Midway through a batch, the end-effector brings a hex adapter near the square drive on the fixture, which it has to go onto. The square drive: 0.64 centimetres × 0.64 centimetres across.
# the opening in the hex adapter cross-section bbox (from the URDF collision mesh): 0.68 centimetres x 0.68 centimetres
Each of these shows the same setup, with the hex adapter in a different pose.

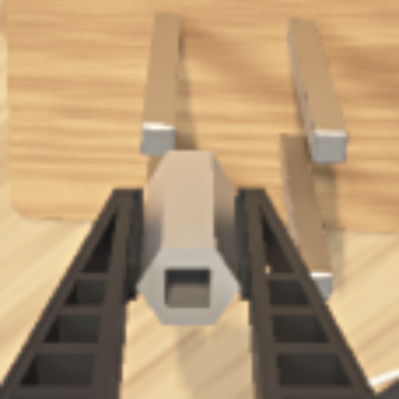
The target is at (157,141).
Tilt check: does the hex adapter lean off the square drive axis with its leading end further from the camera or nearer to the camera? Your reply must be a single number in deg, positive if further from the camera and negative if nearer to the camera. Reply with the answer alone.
1
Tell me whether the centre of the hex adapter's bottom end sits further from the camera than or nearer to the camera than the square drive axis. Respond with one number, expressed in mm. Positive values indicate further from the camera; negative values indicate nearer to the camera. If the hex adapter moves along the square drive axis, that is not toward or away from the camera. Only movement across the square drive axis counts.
-0.6

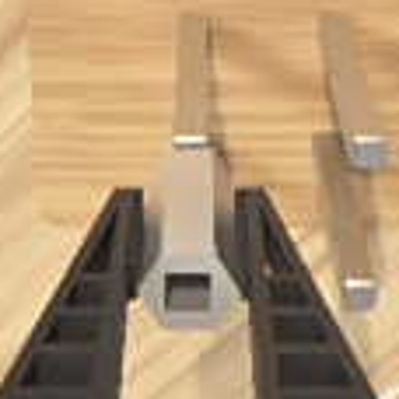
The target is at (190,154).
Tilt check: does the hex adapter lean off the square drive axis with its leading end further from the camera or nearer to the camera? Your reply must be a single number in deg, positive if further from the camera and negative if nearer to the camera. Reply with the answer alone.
0
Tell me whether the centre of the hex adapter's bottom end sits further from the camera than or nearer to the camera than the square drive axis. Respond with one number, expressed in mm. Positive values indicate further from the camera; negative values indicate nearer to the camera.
0.0

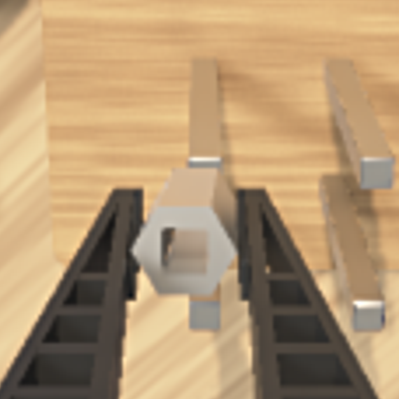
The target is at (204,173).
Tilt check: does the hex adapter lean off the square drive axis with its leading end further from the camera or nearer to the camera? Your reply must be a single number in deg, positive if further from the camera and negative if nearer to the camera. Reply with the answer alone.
12
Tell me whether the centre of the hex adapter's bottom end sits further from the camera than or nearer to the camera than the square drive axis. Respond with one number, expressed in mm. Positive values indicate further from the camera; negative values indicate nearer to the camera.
-1.7

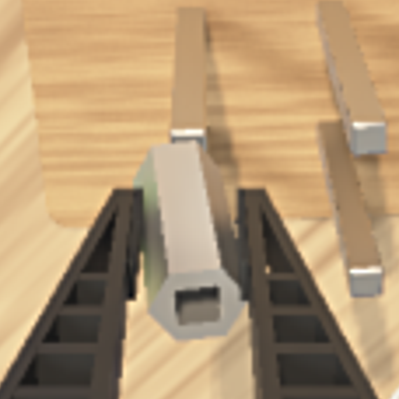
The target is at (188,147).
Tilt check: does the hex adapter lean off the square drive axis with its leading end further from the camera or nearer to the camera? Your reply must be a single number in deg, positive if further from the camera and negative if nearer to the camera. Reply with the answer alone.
-7
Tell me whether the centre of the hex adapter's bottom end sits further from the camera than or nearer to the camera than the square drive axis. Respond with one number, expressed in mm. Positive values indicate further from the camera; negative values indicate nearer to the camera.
0.2

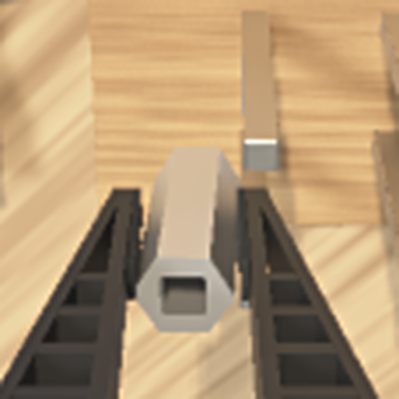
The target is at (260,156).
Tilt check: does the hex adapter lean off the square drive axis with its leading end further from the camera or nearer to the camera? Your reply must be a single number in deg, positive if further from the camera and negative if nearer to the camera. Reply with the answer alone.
-1
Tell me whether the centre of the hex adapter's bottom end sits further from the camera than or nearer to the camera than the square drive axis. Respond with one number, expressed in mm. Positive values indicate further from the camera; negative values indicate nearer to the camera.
-1.0

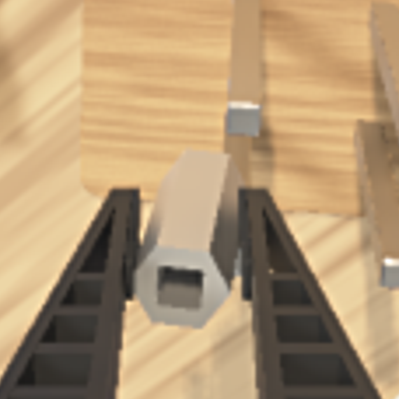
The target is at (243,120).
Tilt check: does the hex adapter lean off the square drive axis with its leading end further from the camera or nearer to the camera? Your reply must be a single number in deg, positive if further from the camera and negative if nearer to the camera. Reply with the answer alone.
1
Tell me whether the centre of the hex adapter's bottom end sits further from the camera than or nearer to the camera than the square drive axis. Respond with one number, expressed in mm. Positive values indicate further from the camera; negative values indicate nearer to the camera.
4.9

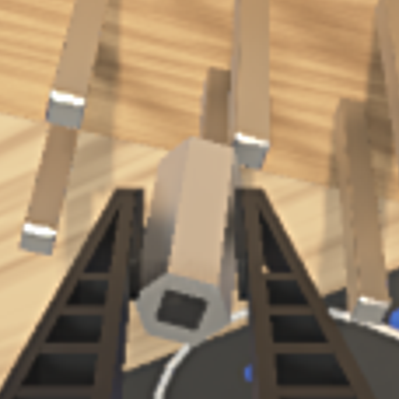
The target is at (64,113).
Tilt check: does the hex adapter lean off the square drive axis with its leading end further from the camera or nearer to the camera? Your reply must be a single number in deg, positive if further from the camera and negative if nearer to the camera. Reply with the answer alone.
1
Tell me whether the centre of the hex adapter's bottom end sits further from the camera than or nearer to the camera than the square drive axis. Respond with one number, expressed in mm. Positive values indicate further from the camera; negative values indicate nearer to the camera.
4.6

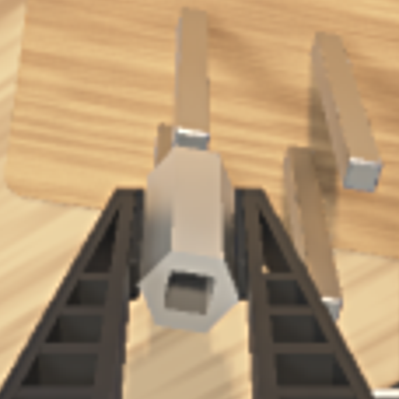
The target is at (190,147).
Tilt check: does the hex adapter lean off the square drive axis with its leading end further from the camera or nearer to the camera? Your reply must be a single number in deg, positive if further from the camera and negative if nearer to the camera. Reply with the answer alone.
0
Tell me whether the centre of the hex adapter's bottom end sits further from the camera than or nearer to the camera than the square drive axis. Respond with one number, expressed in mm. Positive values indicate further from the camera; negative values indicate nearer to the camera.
0.0
